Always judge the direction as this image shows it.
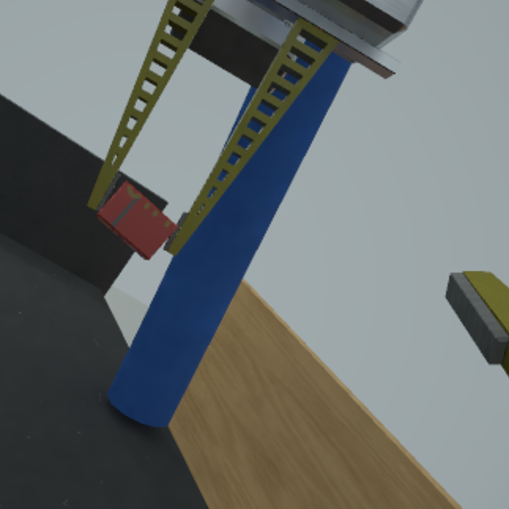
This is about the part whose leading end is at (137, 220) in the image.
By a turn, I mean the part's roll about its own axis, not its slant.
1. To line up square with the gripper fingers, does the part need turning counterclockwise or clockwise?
counterclockwise
